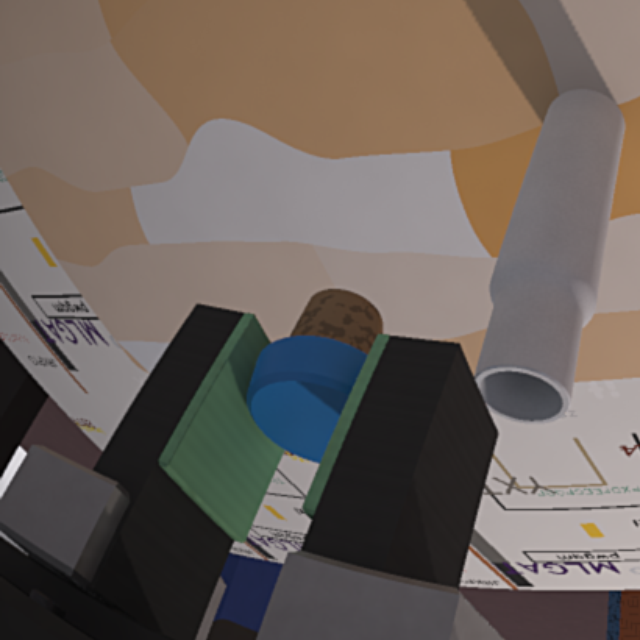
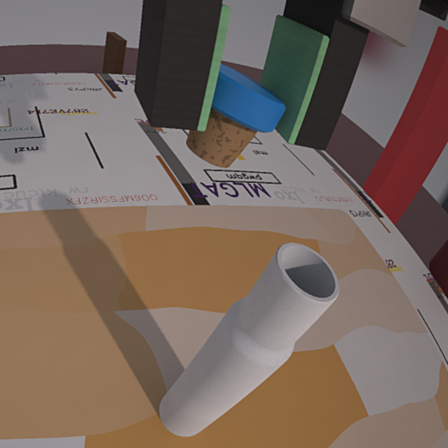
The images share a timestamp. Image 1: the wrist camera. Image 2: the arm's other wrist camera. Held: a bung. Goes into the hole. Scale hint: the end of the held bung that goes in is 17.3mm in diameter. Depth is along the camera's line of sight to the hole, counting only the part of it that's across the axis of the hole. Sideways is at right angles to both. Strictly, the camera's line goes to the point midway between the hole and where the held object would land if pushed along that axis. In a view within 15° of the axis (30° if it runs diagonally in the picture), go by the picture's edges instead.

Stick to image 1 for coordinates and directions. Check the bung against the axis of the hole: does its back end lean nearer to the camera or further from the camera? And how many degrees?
nearer, 5°

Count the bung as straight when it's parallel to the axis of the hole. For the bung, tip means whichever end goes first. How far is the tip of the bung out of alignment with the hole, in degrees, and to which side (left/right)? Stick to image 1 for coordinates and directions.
9 degrees, left

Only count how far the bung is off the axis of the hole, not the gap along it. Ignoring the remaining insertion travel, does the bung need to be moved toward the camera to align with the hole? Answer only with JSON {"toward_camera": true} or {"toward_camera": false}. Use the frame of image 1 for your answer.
{"toward_camera": false}

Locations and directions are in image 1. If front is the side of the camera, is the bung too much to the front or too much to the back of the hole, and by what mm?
Too much to the front, 18.6 mm.

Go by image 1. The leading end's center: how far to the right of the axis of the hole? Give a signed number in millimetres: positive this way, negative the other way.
-36.1
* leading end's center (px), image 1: (344, 317)
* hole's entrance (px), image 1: (520, 397)
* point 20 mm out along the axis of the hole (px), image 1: (504, 480)
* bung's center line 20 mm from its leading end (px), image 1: (323, 409)
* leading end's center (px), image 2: (208, 152)
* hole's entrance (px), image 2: (309, 270)
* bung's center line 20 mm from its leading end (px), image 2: (240, 91)
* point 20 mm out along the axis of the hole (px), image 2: (349, 213)
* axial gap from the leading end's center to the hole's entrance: 10.1 mm
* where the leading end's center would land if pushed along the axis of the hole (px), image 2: (198, 181)
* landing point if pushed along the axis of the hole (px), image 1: (363, 277)

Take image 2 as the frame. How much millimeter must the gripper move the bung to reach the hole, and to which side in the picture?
39.1 mm to the right
